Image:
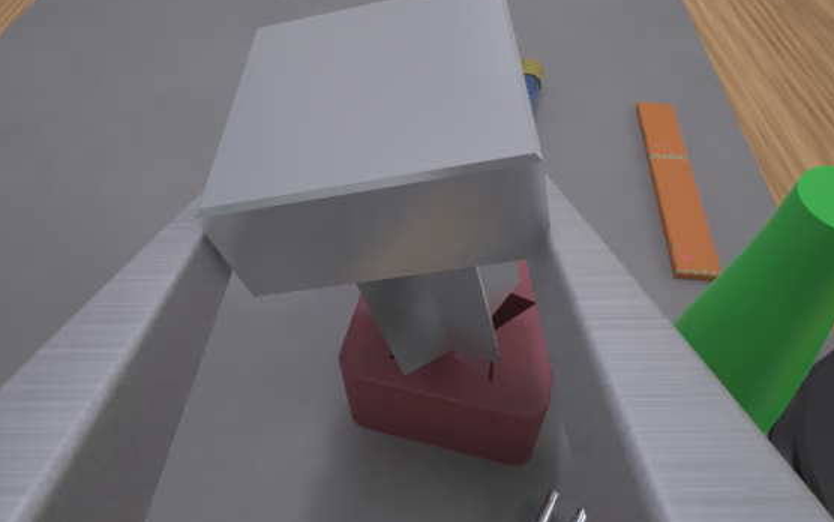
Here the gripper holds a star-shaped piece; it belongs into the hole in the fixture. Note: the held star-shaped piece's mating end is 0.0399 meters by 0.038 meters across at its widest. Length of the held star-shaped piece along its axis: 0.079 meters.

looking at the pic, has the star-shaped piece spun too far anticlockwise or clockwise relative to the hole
anticlockwise

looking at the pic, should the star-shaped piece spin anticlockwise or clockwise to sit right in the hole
clockwise

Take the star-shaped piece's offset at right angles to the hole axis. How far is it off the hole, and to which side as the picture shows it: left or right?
1.4 mm to the left

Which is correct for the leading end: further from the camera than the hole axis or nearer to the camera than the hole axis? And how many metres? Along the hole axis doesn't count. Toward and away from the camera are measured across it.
0.0063 m nearer

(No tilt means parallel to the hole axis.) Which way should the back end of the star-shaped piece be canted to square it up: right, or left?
It should be canted right.

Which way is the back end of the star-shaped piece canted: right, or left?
It's canted left.
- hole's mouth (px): [454, 308]
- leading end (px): [449, 310]
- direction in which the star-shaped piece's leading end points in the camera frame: [0.23, 0.69, 0.69]
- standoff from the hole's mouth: 0.0092 m
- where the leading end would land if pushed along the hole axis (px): [448, 327]
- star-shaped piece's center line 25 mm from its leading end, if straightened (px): [451, 254]
